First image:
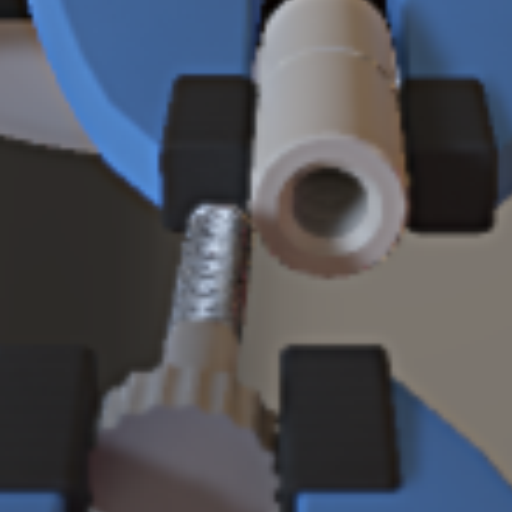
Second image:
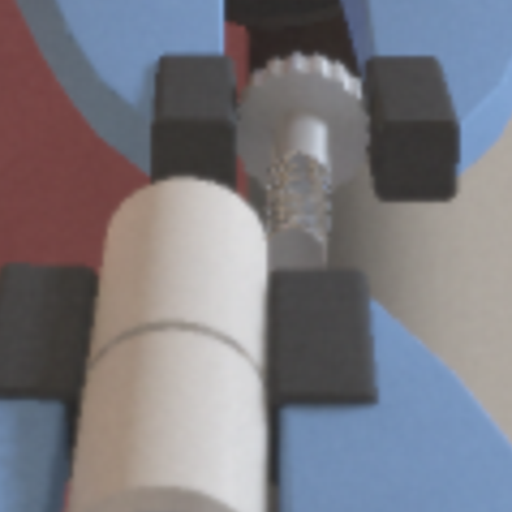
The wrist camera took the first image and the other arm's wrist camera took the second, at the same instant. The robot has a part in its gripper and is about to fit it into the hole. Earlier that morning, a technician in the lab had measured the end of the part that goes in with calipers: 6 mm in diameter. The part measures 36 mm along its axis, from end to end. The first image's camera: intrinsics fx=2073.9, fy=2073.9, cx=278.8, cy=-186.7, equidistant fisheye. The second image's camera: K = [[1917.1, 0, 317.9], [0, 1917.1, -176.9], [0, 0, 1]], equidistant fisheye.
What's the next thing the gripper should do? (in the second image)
Tilt the part's tail end 2° left and 7° towards the camera, pivoting on its leading end. Move the part 9 mm left and 2 mm towards the camera. Then guide it straight in.
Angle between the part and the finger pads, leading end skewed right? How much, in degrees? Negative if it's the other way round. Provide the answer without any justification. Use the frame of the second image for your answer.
-4
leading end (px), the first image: (220, 231)
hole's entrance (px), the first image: (329, 208)
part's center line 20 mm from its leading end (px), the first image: (200, 361)
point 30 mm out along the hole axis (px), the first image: (331, 368)
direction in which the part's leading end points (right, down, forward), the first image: [0.06, -0.34, 0.94]
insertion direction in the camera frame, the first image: [0.02, -0.22, 0.98]
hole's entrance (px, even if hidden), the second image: (186, 245)
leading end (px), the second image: (294, 256)
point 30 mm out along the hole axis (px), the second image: (198, 91)
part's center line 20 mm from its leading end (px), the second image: (299, 172)
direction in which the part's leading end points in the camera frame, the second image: [-0.01, 0.20, -0.98]
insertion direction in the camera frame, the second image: [0.02, 0.32, -0.95]
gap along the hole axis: 1 mm
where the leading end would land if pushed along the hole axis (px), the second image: (294, 263)
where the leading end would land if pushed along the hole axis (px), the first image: (221, 225)
